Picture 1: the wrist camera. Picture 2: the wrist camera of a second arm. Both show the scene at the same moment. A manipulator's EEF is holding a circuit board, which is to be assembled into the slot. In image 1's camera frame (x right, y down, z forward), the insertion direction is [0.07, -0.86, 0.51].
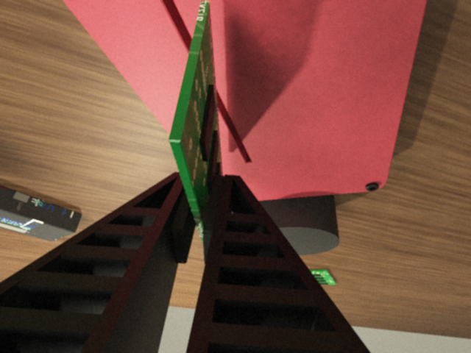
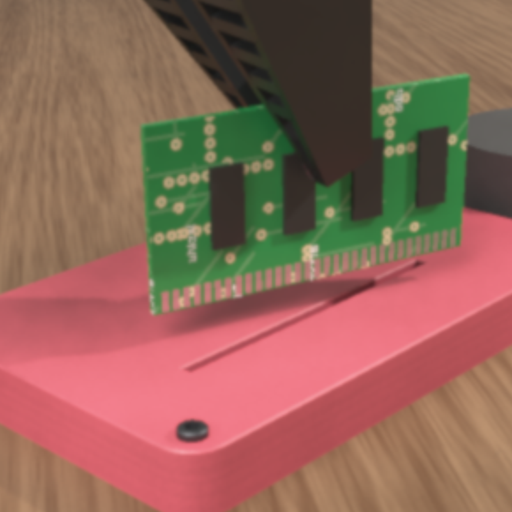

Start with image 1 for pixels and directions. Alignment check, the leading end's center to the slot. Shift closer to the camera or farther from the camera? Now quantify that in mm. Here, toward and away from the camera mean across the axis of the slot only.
0 mm
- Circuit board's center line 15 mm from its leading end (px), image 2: [314, 198]

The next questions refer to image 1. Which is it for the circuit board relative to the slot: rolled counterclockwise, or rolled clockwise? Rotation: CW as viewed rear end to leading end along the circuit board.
Clockwise
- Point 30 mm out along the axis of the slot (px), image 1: [206, 192]
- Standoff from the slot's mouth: 6 mm
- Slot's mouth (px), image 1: [218, 102]
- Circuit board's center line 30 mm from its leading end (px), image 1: [202, 217]
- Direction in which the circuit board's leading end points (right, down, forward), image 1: [0.07, -0.86, 0.51]
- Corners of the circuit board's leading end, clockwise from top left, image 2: [156, 311], [450, 245], [456, 247], [160, 315]
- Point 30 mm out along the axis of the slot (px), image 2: [314, 151]
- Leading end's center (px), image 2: [314, 277]
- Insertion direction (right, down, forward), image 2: [0.02, 0.91, 0.41]
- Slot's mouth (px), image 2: [314, 310]
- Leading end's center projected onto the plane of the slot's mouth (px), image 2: [314, 310]
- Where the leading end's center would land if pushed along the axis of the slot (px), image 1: [218, 102]
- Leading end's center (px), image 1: [216, 118]
